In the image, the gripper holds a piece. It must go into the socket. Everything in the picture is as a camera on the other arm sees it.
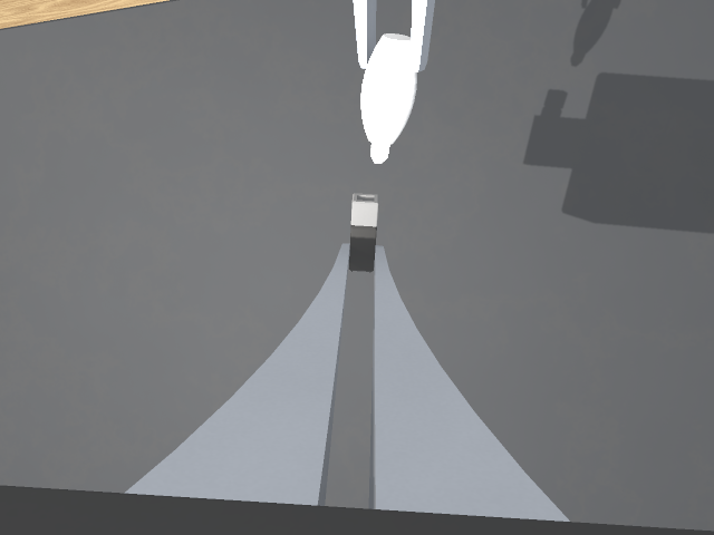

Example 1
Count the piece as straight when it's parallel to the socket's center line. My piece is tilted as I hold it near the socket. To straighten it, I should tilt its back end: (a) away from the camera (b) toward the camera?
a

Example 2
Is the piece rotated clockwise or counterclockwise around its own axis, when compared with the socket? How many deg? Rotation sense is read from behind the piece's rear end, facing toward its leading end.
Can't tell exactly from this view: probably between 7° clockwise and 23° counterclockwise. I'd look again from closer, or from another side.

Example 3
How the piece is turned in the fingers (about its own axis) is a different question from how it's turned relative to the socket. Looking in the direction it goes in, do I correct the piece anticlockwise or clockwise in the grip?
clockwise

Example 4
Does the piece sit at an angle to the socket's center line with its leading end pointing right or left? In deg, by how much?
left, 4°

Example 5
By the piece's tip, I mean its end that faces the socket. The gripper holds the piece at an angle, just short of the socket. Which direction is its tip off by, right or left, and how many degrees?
Left, 4 degrees

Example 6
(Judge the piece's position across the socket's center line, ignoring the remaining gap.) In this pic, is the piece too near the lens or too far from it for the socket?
Too near

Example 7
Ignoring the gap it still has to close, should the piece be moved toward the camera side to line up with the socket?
No

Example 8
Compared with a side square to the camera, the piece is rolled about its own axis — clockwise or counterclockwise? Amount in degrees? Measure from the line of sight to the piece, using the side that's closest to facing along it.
Can't tell exactly from this view: somewhere between 20° clockwise and 10° counterclockwise. I'd look again from closer, or from another side.
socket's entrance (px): (365, 197)
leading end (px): (377, 162)
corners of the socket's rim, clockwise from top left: (357, 194), (374, 195), (374, 201), (356, 200)
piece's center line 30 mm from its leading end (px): (394, 53)
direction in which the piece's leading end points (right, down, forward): [-0.11, 0.74, 0.67]
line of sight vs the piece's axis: 58°
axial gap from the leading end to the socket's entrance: 1.19 cm
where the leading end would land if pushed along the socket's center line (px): (374, 201)
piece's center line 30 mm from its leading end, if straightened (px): (385, 47)
